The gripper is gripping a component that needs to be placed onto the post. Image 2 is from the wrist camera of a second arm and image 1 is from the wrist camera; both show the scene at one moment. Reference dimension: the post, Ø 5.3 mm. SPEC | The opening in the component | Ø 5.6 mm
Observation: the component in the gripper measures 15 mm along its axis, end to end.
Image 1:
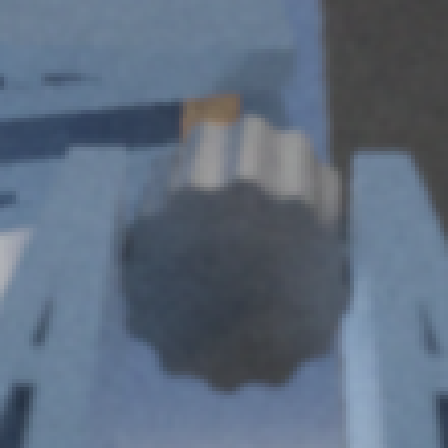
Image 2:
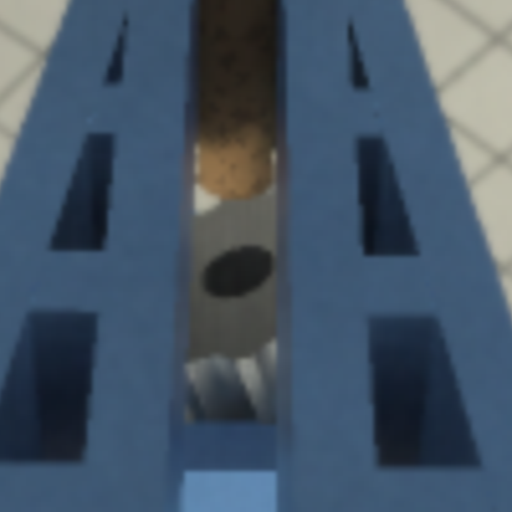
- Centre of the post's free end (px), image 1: (210, 142)
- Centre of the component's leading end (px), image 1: (242, 217)
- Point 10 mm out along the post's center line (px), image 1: (207, 210)
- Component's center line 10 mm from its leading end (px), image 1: (237, 265)
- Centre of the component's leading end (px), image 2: (237, 271)
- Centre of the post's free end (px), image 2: (235, 175)
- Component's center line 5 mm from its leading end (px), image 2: (257, 323)
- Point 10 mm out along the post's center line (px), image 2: (233, 288)
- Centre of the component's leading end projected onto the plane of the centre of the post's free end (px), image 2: (240, 146)
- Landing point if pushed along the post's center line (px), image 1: (244, 140)
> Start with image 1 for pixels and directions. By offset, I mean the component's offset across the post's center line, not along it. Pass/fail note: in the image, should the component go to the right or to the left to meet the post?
To the left
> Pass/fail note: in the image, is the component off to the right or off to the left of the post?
Off to the right
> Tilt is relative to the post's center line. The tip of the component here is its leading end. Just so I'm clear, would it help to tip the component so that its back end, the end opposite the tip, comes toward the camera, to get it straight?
No
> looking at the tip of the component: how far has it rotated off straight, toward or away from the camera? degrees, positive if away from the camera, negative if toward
+17°
